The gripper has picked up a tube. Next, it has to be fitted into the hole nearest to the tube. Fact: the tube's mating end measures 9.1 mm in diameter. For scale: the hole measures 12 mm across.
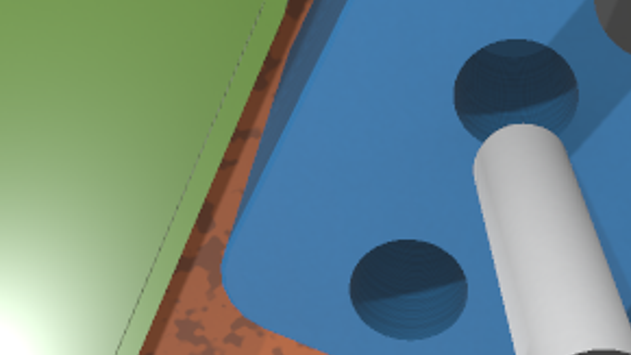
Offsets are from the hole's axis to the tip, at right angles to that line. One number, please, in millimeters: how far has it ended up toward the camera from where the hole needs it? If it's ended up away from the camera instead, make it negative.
-6.0 mm
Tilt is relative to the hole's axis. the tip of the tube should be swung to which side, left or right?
right
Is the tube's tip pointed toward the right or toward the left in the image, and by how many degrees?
Toward the left, 8°
